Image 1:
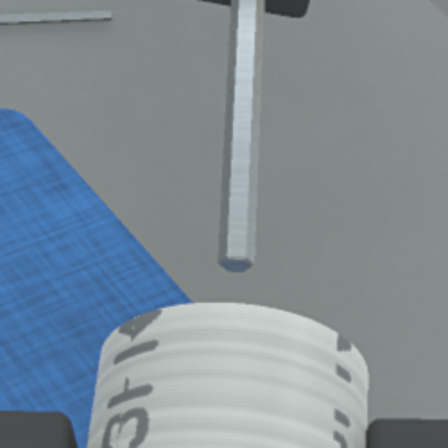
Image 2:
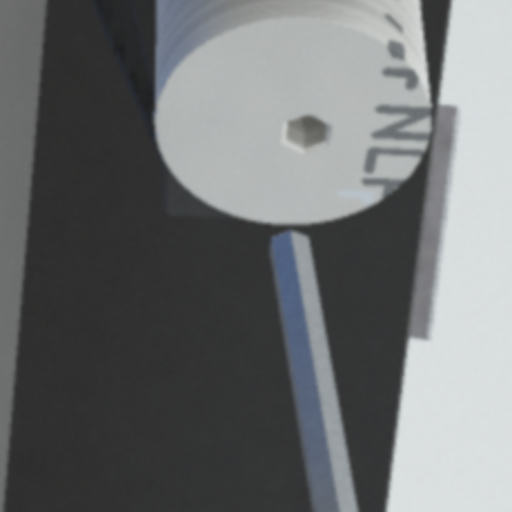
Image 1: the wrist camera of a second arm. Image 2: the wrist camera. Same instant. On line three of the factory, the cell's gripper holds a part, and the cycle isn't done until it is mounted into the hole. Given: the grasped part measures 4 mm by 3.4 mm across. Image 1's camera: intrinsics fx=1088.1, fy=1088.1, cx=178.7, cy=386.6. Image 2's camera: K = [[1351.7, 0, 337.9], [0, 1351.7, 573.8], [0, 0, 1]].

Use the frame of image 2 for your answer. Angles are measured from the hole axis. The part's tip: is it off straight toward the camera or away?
Toward, by 3°.

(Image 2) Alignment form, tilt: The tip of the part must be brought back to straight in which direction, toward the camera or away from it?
The tip must be brought back 3° away from the camera.

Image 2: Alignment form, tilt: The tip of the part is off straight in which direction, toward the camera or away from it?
The tip is off straight by 3° toward the camera.

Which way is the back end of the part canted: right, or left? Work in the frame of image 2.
It's canted right.

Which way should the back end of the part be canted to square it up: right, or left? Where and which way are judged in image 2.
It should be canted left.

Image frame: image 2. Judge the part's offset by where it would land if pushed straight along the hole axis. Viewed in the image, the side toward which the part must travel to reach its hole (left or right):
Right

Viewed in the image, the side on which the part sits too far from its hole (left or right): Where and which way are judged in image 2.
Left
